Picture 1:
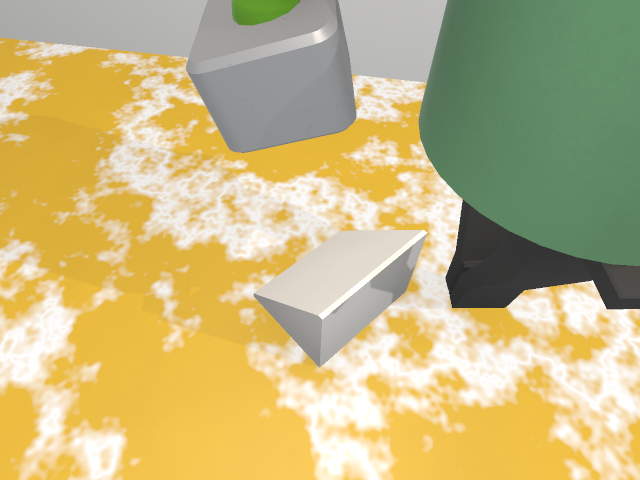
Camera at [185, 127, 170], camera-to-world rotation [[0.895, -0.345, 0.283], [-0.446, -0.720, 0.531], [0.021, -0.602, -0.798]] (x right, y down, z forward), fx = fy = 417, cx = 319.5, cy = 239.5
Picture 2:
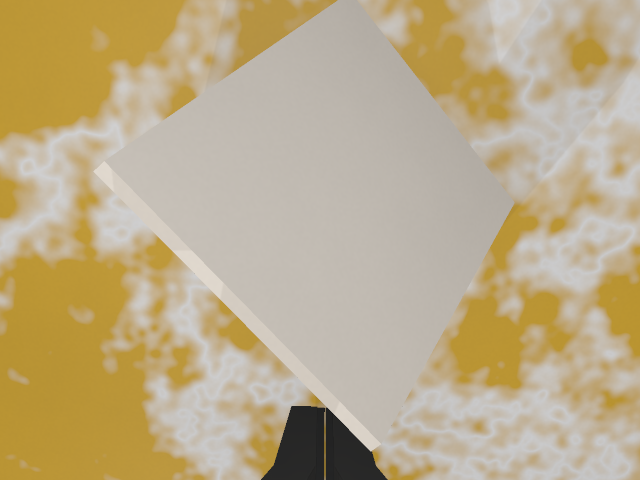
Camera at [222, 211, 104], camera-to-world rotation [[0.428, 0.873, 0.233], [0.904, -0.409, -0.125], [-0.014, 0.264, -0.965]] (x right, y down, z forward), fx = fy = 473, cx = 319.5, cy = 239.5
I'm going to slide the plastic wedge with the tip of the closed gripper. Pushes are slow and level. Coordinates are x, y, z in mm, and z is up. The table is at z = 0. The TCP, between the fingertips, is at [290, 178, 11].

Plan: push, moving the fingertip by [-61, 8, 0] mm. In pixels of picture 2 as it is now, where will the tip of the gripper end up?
[231, 199]

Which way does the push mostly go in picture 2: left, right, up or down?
up

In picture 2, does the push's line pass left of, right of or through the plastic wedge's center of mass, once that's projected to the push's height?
Left of it

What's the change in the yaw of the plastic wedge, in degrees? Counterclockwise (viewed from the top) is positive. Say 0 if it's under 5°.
-15

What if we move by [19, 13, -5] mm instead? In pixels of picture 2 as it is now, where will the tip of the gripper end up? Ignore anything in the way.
[406, 474]

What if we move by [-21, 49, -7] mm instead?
[483, 276]

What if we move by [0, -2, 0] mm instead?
[319, 452]

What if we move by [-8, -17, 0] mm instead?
[244, 447]
